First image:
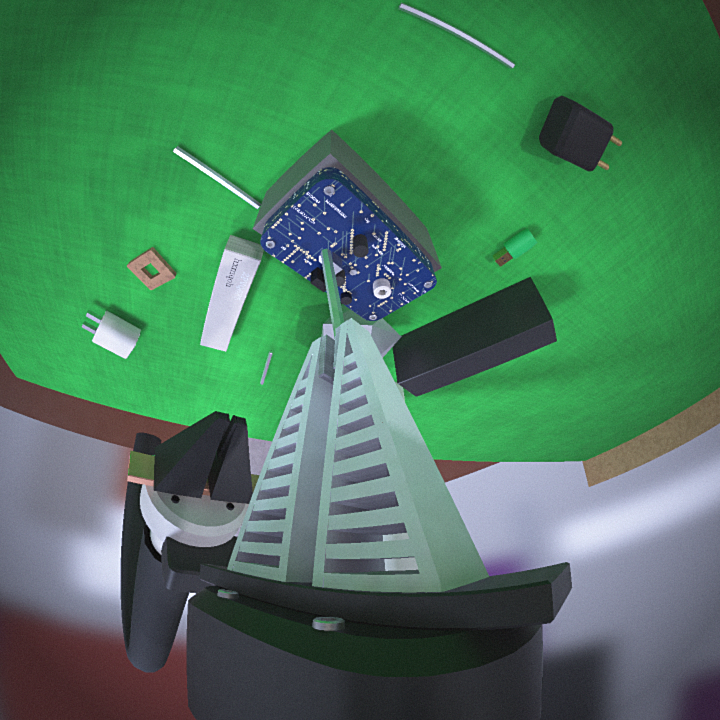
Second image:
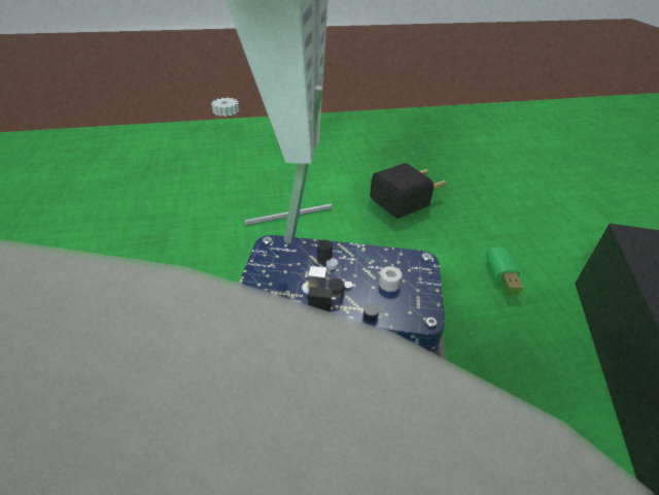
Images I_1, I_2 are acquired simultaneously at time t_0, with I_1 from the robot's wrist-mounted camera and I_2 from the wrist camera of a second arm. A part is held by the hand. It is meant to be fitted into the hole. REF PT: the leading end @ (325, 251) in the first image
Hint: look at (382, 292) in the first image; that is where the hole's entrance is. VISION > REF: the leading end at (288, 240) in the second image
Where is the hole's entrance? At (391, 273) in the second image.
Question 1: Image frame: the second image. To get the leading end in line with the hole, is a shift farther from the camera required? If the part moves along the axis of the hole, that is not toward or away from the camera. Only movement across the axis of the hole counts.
No

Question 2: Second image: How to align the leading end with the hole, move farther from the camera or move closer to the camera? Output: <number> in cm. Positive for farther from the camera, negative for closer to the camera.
-0.6

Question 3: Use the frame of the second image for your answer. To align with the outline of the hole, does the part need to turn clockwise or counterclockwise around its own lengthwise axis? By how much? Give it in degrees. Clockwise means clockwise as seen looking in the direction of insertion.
Can't tell exactly from this view: probably between 19 degrees clockwise and 12 degrees counterclockwise. I'd look again from closer, or from another side.

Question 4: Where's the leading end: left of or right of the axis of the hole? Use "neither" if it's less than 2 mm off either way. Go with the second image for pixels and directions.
Left

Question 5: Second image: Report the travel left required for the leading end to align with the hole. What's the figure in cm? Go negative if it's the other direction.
-4.2

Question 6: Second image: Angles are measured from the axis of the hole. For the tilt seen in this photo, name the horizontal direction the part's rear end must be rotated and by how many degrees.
Left, 10°
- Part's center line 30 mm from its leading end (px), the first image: (336, 311)
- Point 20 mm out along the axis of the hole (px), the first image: (387, 323)
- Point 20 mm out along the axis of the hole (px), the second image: (397, 234)
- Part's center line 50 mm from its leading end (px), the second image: (309, 125)
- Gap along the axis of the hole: 0.9 cm
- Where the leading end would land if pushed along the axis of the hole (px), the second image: (289, 257)
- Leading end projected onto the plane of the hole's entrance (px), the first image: (325, 239)
